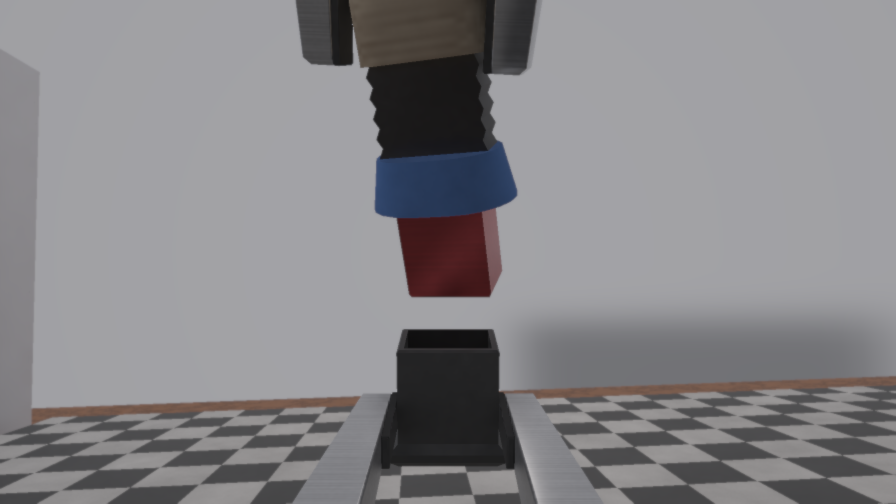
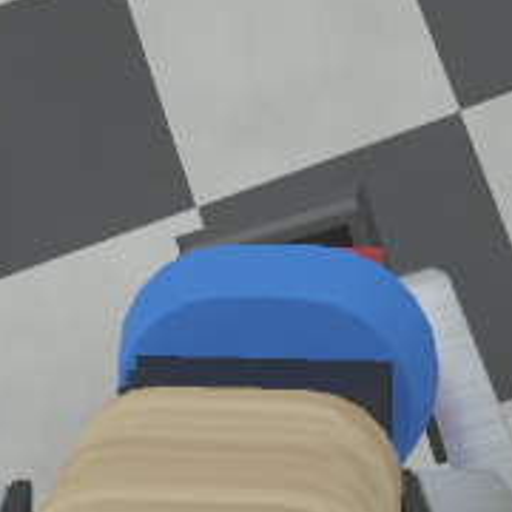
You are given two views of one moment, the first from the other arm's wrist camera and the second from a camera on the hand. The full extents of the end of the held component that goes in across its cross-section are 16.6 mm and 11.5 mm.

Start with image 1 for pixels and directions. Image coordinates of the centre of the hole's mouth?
(448, 338)
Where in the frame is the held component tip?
(457, 286)
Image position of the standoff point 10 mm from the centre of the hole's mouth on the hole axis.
(448, 291)
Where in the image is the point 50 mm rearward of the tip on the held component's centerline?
(422, 22)
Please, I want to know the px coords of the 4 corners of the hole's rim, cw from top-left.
(408, 330), (487, 330), (492, 348), (403, 348)
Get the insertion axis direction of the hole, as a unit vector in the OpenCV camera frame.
[0.00, 0.99, 0.16]
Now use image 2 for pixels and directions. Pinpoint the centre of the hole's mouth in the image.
(284, 302)
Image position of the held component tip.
(296, 301)
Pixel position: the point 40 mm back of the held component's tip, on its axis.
(243, 474)
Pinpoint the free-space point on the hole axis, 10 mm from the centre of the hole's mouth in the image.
(281, 314)
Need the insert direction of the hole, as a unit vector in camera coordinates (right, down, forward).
[0.09, 0.02, 1.00]
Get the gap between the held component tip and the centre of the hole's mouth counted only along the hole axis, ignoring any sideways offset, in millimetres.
11 mm
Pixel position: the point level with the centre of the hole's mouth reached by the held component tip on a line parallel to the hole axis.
(299, 289)
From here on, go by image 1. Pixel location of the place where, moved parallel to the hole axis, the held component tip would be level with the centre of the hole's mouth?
(457, 337)
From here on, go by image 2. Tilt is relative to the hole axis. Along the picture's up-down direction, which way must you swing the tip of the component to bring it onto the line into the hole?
Downward
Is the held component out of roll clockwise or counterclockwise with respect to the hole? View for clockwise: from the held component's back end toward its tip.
clockwise
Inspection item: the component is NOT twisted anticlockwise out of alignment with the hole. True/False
True
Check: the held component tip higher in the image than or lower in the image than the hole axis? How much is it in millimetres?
higher, 1 mm
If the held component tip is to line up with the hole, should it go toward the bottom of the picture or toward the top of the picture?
down
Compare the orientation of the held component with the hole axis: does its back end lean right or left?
left
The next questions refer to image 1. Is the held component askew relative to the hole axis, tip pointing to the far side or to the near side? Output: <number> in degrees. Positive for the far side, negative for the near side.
10
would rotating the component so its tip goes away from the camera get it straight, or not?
no
